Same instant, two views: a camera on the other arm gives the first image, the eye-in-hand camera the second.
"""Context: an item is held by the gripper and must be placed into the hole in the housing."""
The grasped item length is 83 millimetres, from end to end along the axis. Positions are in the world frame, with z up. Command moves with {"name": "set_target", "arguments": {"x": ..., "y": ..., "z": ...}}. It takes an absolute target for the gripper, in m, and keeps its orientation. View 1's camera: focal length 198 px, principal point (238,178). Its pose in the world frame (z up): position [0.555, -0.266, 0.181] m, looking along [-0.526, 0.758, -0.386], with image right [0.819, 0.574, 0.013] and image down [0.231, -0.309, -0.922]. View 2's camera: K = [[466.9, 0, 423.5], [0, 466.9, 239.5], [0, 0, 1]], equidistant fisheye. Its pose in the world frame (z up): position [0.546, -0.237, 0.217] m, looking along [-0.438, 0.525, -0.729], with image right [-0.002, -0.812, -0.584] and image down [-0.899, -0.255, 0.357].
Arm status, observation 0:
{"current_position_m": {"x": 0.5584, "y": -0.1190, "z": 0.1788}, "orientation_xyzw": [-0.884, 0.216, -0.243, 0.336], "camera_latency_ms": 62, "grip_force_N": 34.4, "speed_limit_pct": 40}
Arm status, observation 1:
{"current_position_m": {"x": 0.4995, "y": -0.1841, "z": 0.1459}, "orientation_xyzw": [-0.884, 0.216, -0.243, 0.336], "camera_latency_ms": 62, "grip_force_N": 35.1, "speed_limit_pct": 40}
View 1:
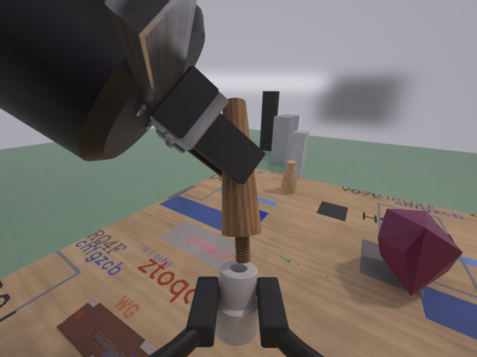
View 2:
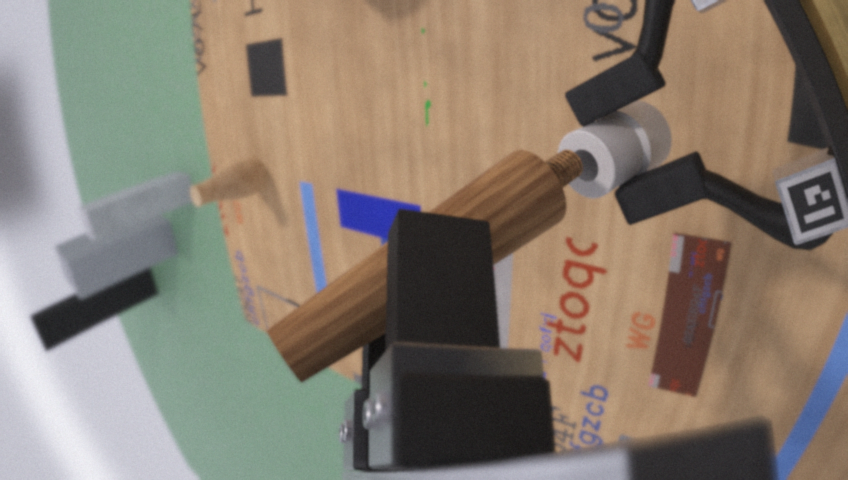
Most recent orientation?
[-0.884, 0.216, -0.243, 0.336]
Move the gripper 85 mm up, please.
{"name": "set_target", "arguments": {"x": 0.4995, "y": -0.1841, "z": 0.2309}}
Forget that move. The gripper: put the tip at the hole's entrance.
{"name": "set_target", "arguments": {"x": 0.4987, "y": -0.1869, "z": 0.1434}}
